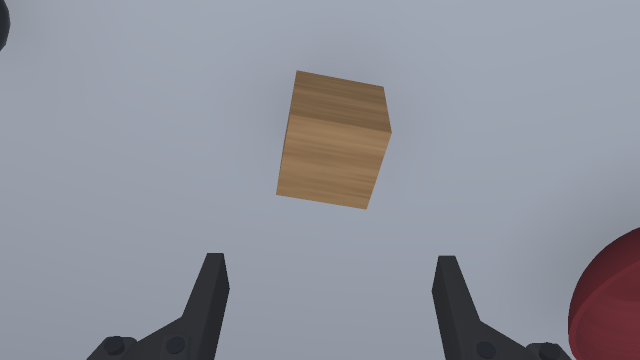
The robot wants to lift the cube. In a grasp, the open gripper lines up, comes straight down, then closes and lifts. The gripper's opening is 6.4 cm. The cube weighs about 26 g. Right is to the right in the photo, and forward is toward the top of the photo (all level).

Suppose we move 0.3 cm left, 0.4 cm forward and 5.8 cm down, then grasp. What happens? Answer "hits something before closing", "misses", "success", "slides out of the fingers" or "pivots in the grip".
success

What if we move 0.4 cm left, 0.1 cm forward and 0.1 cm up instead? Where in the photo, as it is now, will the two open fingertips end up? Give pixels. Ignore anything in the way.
(212, 270) and (422, 272)

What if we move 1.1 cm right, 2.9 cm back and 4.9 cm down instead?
(280, 231) and (432, 233)

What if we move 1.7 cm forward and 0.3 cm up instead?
(218, 237) and (445, 240)

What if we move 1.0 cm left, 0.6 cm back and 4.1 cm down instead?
(222, 202) and (389, 203)

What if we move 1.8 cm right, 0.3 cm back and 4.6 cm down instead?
(295, 188) and (461, 190)

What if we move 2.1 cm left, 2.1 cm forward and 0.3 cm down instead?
(146, 211) and (368, 213)
